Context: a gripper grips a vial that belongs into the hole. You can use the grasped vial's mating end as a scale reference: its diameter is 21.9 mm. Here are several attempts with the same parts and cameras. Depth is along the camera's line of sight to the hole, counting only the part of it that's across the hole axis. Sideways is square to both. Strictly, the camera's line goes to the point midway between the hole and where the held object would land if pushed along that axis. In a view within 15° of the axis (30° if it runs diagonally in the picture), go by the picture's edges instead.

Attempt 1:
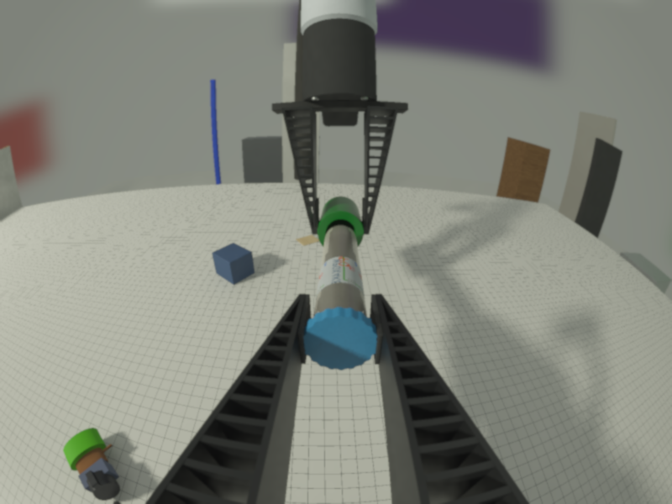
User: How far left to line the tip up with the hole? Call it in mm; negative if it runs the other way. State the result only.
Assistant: 0.0

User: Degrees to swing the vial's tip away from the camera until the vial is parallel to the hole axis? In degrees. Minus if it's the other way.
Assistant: 0

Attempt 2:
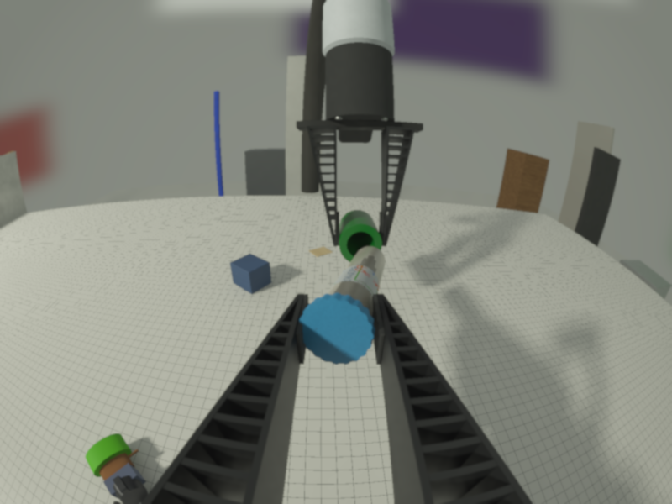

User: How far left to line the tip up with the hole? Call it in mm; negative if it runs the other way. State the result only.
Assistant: +4.2

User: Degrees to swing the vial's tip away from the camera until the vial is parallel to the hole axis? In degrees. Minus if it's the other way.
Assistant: -11

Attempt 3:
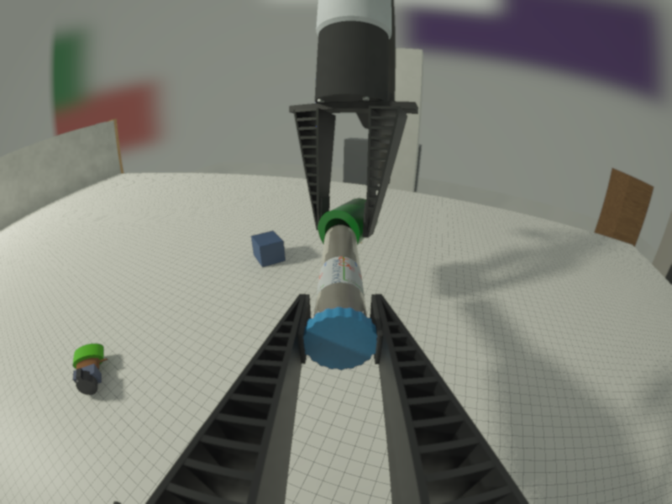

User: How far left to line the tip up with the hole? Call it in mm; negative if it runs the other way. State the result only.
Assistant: +7.8

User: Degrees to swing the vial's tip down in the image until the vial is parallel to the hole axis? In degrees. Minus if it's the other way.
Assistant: +1

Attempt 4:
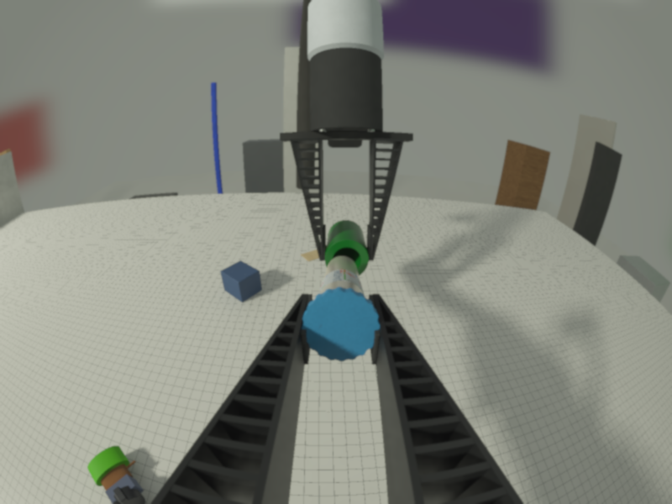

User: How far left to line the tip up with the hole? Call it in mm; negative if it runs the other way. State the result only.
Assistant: -3.9

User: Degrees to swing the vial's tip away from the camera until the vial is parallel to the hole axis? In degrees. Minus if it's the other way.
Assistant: -16

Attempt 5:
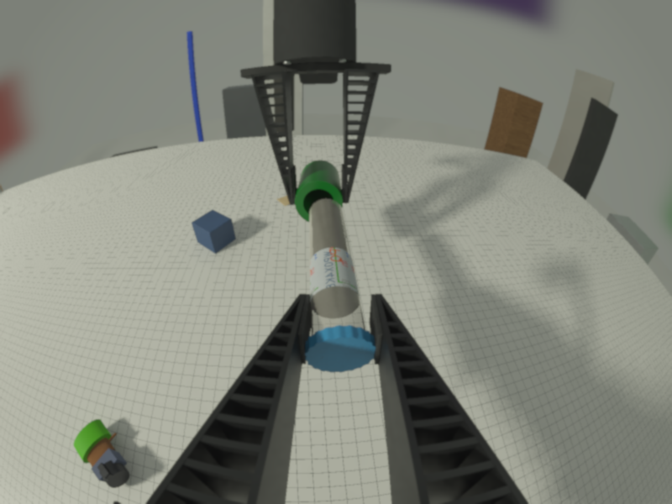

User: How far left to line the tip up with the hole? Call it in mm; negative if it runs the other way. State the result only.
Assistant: +5.1

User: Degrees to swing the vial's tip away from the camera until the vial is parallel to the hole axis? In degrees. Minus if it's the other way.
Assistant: +3

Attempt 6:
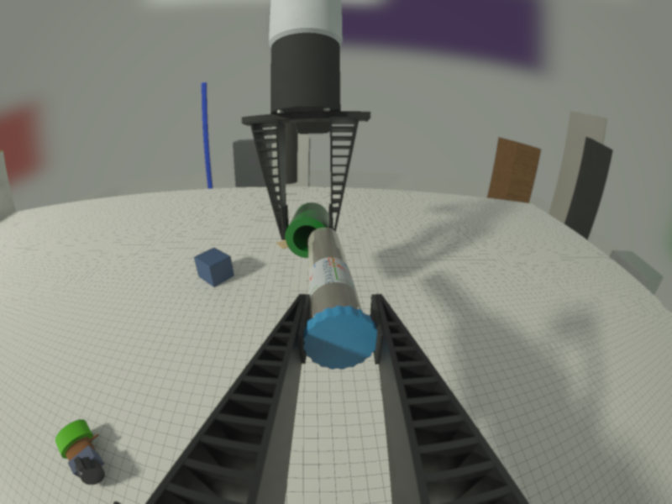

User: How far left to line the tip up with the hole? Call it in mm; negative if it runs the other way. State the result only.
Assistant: +12.9

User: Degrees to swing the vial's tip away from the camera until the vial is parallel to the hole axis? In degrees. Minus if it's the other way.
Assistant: -2

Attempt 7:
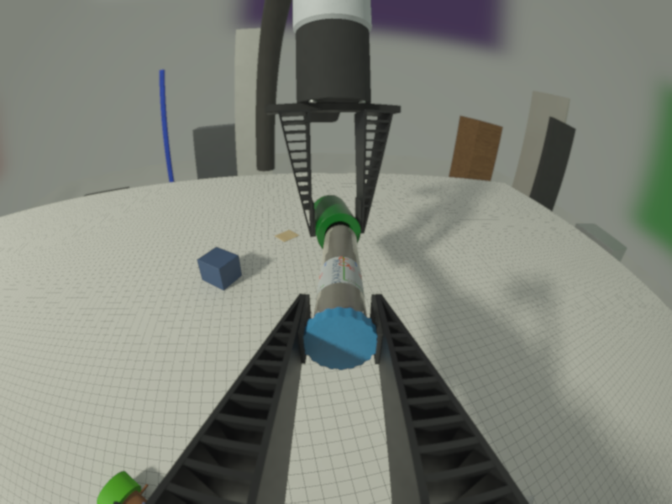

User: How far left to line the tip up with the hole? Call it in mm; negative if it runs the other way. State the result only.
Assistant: -0.6

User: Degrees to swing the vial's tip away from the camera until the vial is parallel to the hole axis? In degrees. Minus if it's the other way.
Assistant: -8

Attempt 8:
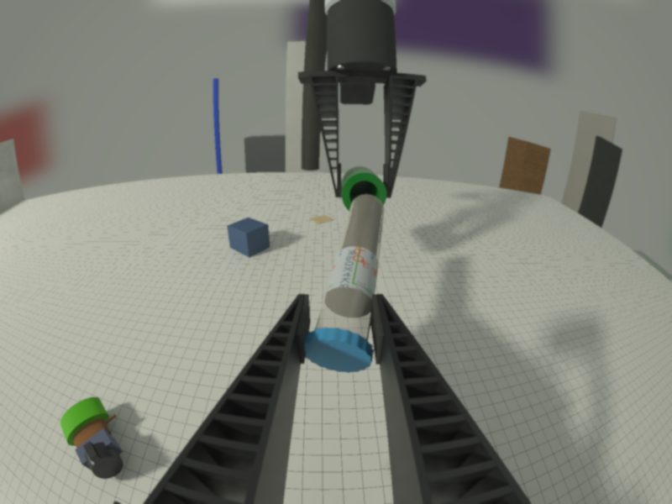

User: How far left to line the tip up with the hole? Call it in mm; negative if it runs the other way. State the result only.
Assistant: -0.2

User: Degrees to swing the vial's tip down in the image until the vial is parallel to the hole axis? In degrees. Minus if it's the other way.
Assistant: +18
